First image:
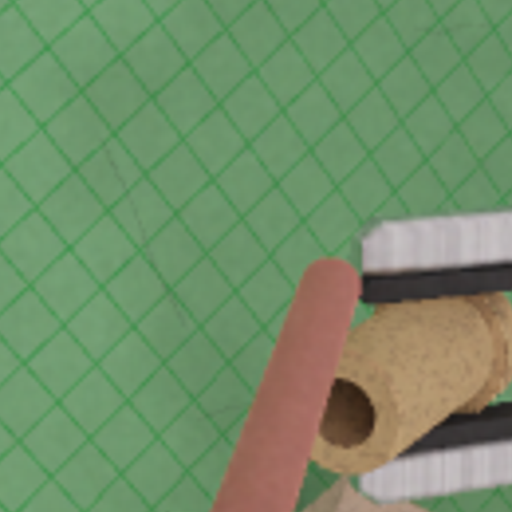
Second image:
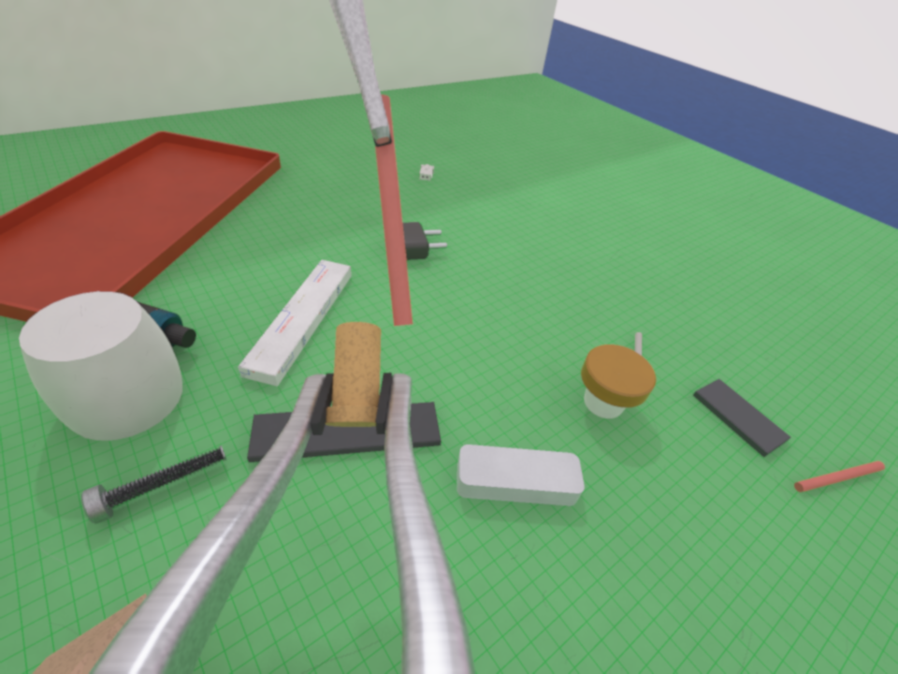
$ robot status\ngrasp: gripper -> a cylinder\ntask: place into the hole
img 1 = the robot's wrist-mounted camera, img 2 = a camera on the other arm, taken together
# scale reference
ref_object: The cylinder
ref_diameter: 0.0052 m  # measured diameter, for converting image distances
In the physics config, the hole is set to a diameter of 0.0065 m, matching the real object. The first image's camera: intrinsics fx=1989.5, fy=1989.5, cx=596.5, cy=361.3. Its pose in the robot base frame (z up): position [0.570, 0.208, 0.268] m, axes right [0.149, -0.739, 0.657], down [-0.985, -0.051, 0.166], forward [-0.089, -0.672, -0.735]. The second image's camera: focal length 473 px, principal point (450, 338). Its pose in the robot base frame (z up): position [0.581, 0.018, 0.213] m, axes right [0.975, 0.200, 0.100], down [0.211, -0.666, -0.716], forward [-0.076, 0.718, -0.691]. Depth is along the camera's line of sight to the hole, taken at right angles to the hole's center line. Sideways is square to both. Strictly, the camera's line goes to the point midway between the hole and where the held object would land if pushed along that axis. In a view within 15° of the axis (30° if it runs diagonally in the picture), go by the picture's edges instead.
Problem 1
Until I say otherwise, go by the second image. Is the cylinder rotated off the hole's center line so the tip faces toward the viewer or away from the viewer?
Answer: away

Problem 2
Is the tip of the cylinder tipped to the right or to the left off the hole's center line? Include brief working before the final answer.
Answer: Tip at (403, 325)
30 mm back along its center line: (391, 213)
If it were straight, that would be at (404, 225)
The difference has a component of 14.2 px to the left
At about 3.63 px/mm, that's 14.2 / 3.63 = 3.9 mm
Its back end leans asin(3.9 / 30) = 7° that way, so its tip points to the right
=> right
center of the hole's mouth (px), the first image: (341, 413)
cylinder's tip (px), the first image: (330, 285)
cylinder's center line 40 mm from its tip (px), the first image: (258, 493)
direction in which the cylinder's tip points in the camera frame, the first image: [0.00, -0.39, 0.92]
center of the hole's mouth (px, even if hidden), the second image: (358, 328)
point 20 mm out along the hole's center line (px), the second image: (361, 259)
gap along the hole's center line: 1.0 mm
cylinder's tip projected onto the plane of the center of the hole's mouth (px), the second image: (403, 328)
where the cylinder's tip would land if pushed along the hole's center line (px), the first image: (335, 282)

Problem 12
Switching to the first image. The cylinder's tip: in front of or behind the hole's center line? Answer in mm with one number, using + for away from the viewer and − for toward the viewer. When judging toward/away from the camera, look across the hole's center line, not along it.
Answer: -6.5

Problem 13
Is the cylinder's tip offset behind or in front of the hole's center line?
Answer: in front
